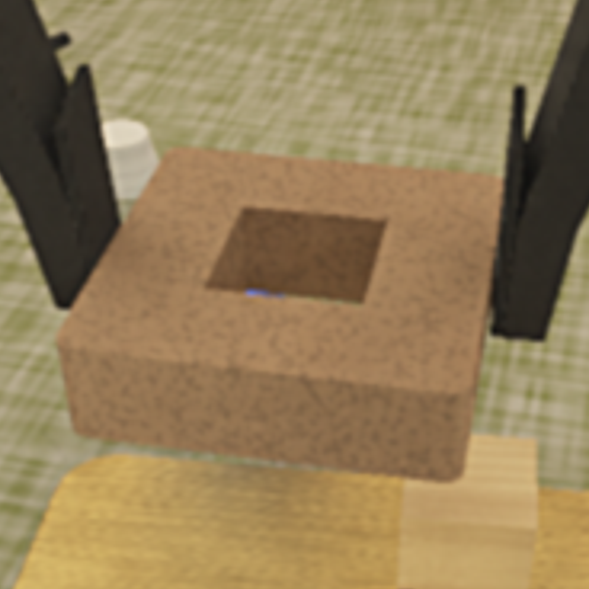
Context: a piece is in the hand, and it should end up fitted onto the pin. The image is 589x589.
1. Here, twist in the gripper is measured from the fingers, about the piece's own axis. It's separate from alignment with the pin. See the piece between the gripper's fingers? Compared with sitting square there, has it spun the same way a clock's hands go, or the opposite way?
It has spun the same way as a clock's hands, by 4°.

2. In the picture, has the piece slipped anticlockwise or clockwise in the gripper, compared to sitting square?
clockwise

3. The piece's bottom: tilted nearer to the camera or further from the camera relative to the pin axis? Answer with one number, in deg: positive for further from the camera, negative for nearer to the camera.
1
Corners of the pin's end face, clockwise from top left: [410, 429], [536, 439], [537, 528], [400, 516]
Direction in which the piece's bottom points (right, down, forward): [0.01, 0.76, 0.65]
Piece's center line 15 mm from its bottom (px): [299, 261]
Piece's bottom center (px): [301, 340]

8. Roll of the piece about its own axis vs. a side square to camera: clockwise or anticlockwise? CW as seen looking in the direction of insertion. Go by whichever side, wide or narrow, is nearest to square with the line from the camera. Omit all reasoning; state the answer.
Clockwise
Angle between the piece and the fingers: 10°

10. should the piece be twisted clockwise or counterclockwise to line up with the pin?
counterclockwise

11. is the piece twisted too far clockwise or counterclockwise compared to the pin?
clockwise
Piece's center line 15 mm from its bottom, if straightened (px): [299, 261]
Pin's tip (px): [470, 476]
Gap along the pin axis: 29.4 mm
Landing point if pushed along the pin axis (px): [303, 475]
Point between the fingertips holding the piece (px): [301, 292]
